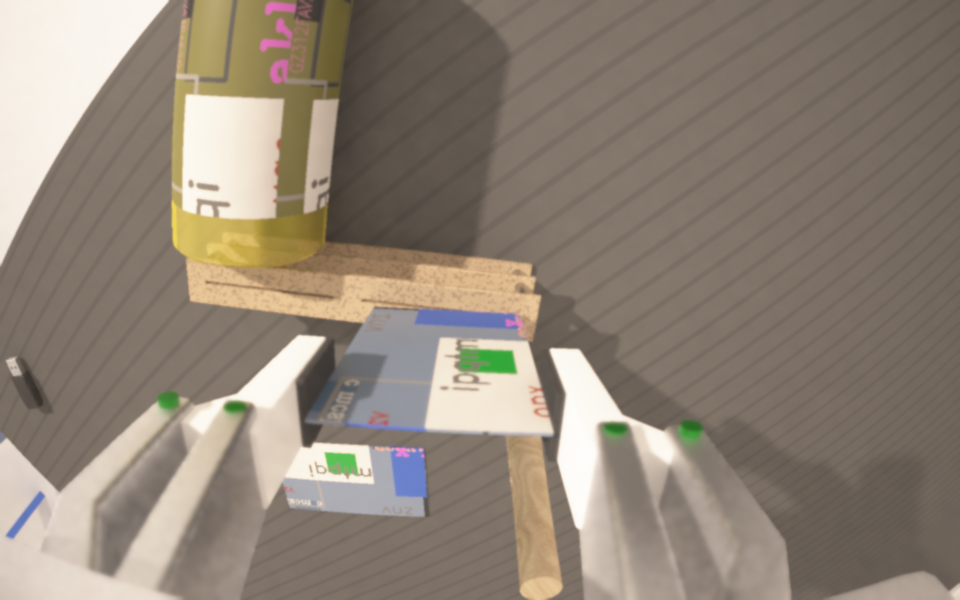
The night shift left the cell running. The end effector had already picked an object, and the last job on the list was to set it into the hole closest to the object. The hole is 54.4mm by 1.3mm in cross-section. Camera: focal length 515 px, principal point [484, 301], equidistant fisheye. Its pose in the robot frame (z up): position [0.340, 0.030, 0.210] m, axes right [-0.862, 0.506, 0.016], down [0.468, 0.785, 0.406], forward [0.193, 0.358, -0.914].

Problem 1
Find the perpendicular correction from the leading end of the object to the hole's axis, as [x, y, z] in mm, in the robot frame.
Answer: [4.0, -2.9, 0.0]

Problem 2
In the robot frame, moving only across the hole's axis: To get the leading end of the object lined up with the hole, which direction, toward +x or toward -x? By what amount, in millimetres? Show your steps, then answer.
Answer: Move to the right ≈ -4.9 mm, along [-0.76, 0.65, 0.00]
Move away from the viewer ≈ 0.4 mm, along [0.65, 0.76, 0.00]
x: -4.9 × -0.76 + 0.4 × 0.65 = 4.0 mm
=> 4.0 mm +x

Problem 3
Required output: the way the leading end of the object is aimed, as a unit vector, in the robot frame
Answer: [0.07, 0.11, -0.99]

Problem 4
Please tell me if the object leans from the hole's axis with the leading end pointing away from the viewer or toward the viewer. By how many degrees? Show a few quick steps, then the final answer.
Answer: Leading end at [446, 311]
50 mm back along its center line: [437, 364]
If it were straight, that would be at [437, 386]
The difference has a component of 20.4 px toward the viewer
At about 3.01 px/mm, that's 20.4 / 3.01 = 6.8 mm
Its rear end leans asin(6.8 / 50) = 8° that way, so its leading end points away from the viewer
=> 8° away

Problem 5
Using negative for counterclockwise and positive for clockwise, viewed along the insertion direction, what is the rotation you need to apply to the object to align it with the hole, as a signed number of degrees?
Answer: +4°

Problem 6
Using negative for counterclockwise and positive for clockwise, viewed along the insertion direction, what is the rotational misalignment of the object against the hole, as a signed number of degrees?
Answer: -4°

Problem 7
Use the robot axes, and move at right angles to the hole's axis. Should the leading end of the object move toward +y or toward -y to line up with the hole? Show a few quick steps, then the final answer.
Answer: Move to the right ≈ -4.9 mm, along [-0.76, 0.65, 0.00]
Move away from the viewer ≈ 0.4 mm, along [0.65, 0.76, 0.00]
y: -4.9 × 0.65 + 0.4 × 0.76 = -2.9 mm
=> -y

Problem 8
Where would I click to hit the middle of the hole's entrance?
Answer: [433, 308]

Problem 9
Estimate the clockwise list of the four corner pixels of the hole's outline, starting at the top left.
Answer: [364, 299], [503, 314], [503, 317], [364, 302]

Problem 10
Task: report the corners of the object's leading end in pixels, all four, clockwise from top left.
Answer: [377, 306], [515, 313], [515, 315], [377, 308]

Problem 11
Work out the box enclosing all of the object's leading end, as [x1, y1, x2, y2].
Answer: [377, 306, 515, 315]

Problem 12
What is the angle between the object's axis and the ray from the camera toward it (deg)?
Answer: 17

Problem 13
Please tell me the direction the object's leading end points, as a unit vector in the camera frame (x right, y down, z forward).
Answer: [-0.02, -0.28, 0.96]

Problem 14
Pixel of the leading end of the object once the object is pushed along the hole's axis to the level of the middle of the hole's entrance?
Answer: [446, 309]

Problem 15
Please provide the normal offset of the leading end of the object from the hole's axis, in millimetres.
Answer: 5.0
